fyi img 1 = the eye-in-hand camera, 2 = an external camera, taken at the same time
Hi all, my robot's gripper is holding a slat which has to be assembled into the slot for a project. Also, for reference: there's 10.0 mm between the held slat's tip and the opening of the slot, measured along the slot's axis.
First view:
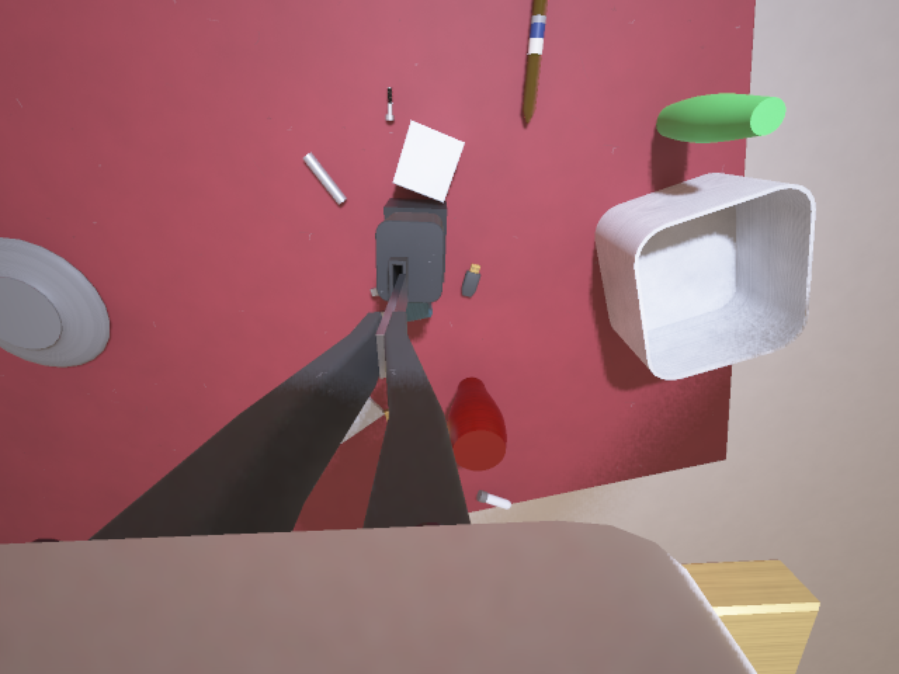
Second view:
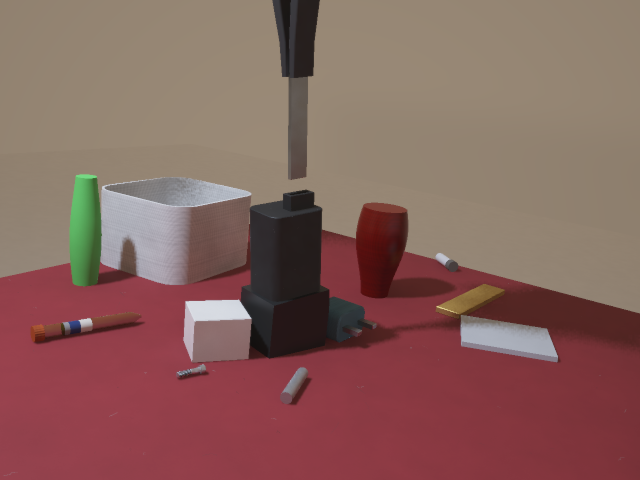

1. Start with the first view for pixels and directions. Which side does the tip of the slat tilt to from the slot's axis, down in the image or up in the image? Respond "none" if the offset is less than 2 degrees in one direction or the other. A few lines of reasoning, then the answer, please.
Tip at [403, 287]
50 mm back along its center line: [394, 317]
If it were straight, that would be at [394, 317]
The difference has a component of 0.0 px down in the image
At about 2.3 px/mm, that's 0.0 / 2.3 = 0.0 mm
Its rear end leans asin(0.0 / 50) = 0° that way
=> none
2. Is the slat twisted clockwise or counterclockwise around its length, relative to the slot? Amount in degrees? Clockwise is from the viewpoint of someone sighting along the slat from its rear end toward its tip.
4 degrees counterclockwise
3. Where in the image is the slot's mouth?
[397, 280]
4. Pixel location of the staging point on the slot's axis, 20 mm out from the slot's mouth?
[394, 289]
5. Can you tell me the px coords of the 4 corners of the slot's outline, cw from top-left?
[393, 265], [402, 265], [402, 295], [393, 295]
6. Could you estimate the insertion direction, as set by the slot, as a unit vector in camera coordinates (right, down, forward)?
[-0.03, -0.36, 0.93]
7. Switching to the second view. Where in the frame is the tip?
[297, 178]
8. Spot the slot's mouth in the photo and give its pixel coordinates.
[298, 192]
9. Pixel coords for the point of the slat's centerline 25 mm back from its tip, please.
[297, 144]
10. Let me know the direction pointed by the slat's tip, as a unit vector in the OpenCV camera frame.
[-0.02, 0.95, 0.32]
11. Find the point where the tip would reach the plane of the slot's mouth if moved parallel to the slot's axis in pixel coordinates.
[297, 191]
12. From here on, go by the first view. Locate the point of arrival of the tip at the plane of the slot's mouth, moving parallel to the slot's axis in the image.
[405, 283]
